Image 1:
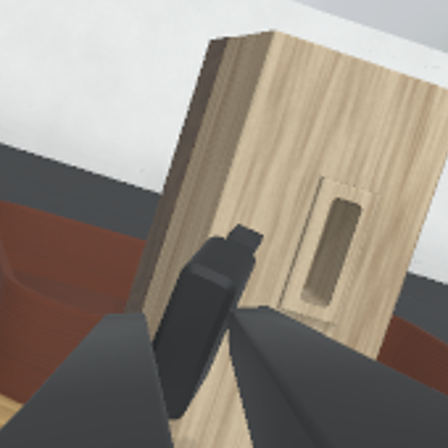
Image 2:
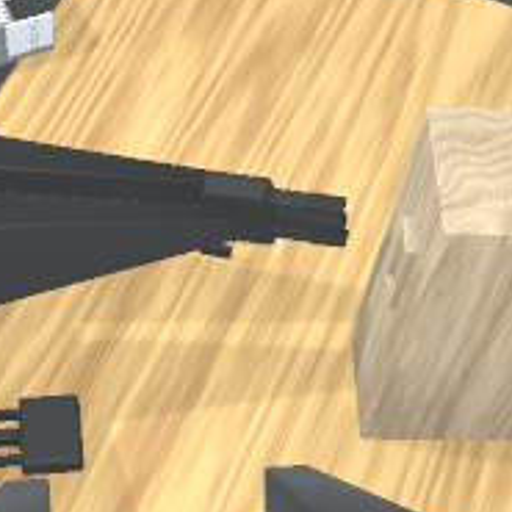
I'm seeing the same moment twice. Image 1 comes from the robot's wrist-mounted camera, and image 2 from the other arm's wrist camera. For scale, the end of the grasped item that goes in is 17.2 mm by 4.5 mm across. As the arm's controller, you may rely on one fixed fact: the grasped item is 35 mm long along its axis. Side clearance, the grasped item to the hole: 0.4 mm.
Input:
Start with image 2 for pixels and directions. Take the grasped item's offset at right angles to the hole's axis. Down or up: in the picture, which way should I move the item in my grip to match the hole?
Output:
down
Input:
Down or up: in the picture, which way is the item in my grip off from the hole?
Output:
up
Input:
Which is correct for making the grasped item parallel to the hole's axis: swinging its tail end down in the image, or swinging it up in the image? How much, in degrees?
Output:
7 degrees down
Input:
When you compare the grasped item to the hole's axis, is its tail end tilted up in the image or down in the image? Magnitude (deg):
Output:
7 degrees up
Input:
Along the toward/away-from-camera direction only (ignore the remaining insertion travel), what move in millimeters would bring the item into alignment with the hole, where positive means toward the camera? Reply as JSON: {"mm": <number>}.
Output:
{"mm": 15.2}
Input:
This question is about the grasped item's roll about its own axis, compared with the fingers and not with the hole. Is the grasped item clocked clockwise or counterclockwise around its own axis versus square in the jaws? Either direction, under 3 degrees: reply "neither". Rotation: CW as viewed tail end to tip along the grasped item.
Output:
clockwise
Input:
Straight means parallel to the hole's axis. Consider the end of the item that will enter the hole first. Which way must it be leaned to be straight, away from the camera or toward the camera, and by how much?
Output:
Away from the camera, 19°
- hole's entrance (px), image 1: (331, 253)
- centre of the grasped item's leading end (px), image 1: (232, 273)
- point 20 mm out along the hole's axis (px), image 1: (363, 274)
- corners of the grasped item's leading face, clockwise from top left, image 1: (237, 223), (264, 235), (227, 322), (201, 310)
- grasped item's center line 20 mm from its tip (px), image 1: (205, 311)
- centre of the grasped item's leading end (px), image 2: (345, 223)
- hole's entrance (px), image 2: (393, 263)
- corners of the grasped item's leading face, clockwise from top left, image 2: (346, 197), (348, 233), (344, 248), (342, 212)
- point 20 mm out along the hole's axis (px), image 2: (308, 261)
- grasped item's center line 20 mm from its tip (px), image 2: (266, 212)
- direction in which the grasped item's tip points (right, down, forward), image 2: [0.95, 0.18, -0.26]
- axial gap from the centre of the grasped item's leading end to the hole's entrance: 8.9 mm
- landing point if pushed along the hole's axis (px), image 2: (381, 223)
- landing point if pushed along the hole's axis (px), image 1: (223, 264)
